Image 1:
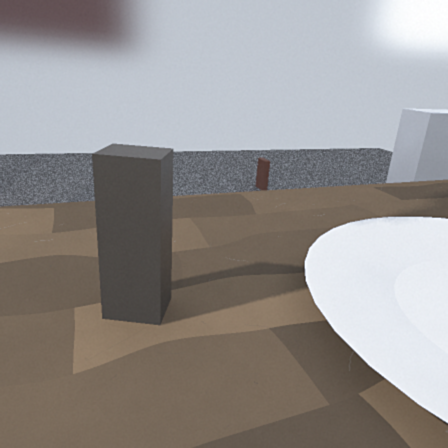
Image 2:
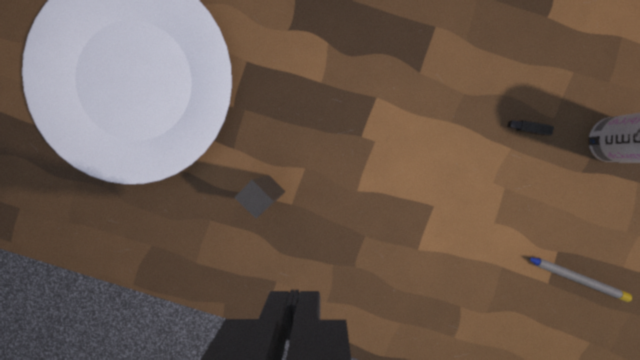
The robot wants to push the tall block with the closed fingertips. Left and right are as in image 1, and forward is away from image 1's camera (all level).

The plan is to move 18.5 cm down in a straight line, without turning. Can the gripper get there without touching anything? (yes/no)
yes
